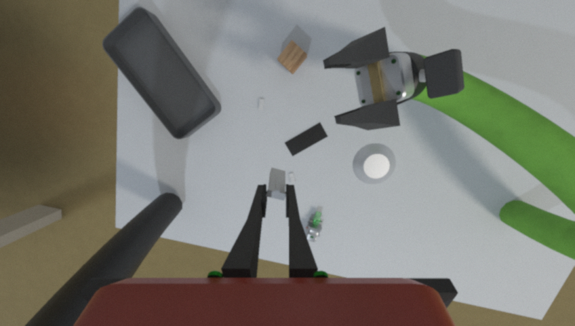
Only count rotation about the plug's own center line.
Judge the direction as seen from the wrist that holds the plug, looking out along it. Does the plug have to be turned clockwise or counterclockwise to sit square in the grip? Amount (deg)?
Counterclockwise, 18°
